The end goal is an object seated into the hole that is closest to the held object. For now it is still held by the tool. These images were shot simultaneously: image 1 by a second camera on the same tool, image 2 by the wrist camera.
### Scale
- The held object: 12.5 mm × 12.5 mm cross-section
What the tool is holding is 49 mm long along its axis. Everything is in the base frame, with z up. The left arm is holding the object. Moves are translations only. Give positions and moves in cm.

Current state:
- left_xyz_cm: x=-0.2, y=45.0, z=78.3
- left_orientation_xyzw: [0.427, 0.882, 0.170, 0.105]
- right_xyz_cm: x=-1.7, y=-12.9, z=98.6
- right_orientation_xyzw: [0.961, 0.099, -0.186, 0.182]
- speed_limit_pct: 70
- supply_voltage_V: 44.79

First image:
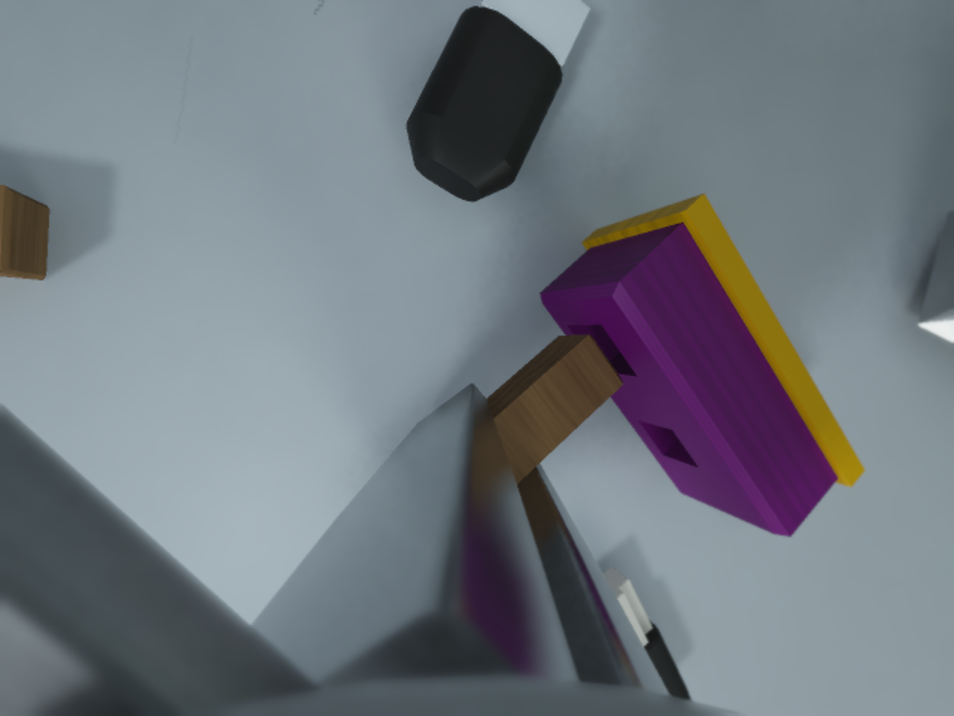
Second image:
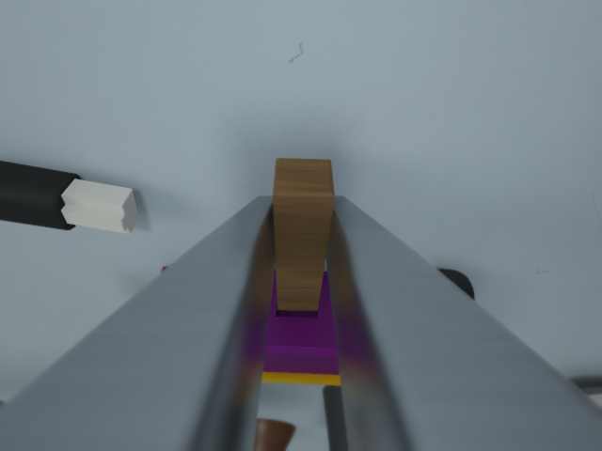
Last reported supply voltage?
44.79 V
